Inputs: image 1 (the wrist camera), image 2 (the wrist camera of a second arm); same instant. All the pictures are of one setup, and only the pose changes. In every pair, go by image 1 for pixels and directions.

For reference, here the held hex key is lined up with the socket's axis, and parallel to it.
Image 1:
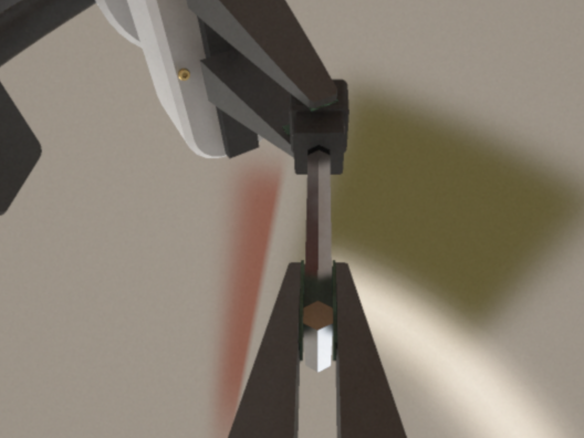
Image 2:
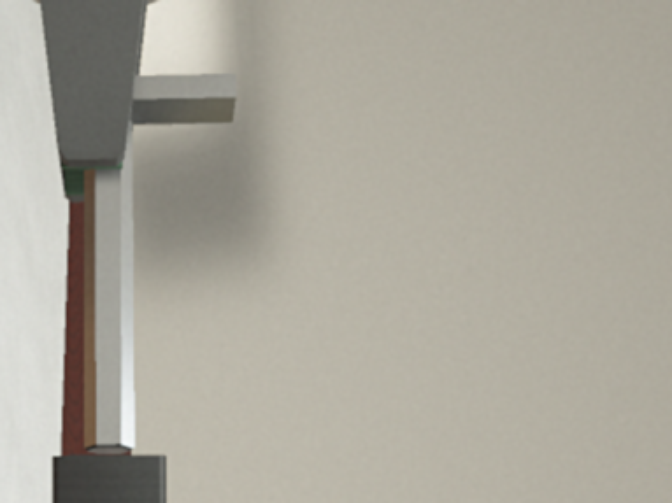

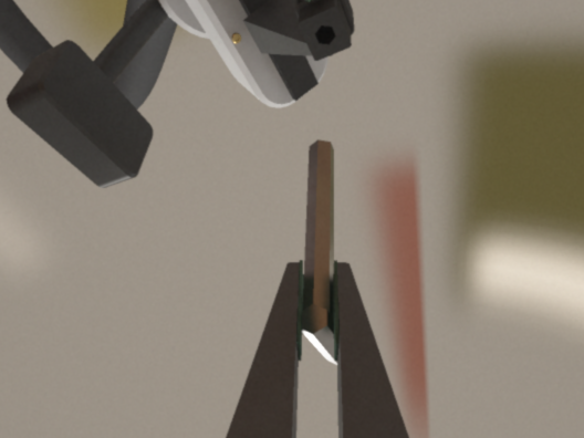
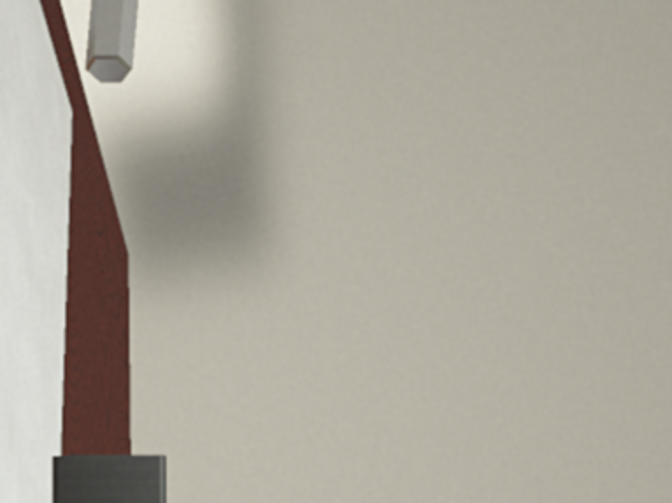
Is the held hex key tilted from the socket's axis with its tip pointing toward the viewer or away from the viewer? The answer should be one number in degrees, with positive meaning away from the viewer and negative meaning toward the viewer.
-6

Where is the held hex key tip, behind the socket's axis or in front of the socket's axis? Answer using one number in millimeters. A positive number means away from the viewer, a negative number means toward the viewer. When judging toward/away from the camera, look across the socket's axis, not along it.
1

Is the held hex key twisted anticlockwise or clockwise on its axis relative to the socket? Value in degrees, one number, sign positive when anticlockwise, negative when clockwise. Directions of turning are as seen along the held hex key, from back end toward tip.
-6
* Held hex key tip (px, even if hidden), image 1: (321,147)
